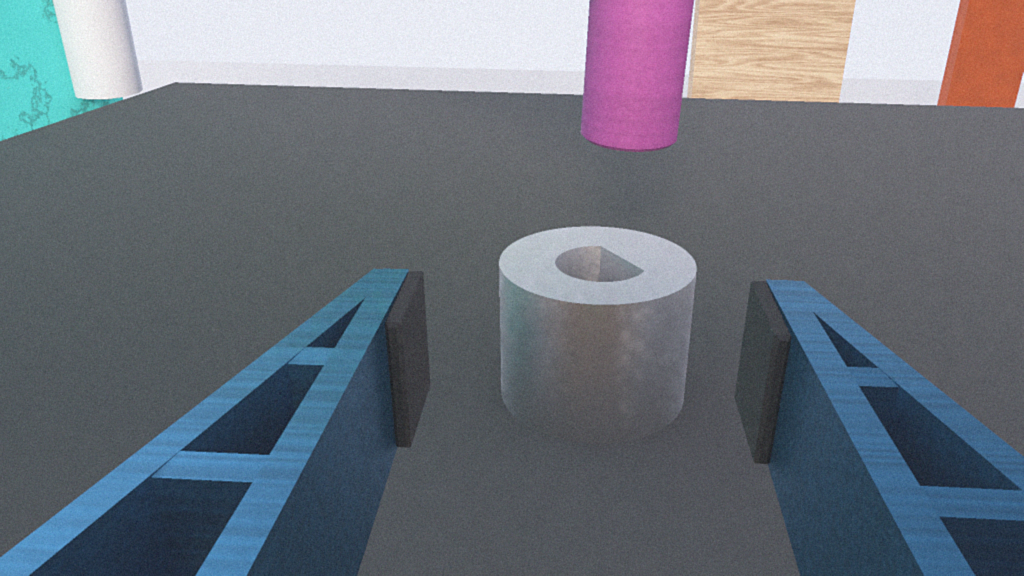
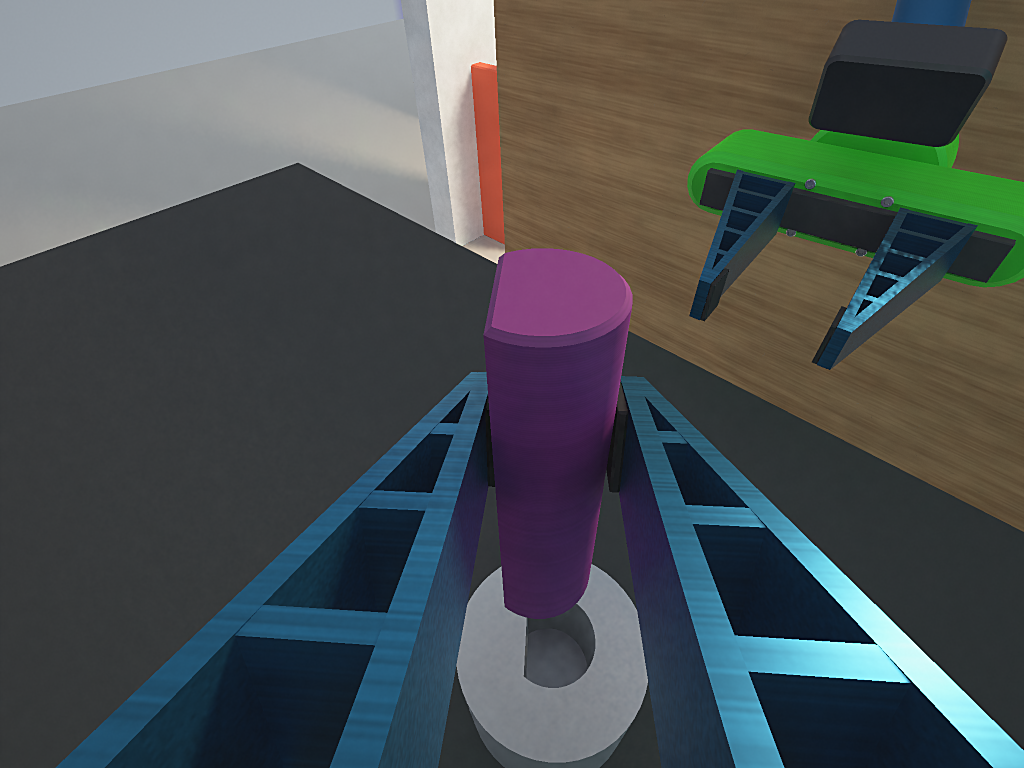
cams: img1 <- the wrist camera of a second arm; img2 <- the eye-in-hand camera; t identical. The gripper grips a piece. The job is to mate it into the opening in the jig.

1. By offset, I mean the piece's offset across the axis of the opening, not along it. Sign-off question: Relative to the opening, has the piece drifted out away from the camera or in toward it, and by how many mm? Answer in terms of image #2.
Out away from the camera, 4.4 mm
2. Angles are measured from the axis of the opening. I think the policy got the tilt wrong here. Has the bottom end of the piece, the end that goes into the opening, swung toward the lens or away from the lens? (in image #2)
toward
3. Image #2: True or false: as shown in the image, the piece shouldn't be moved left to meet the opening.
True
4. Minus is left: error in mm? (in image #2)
-4.7 mm
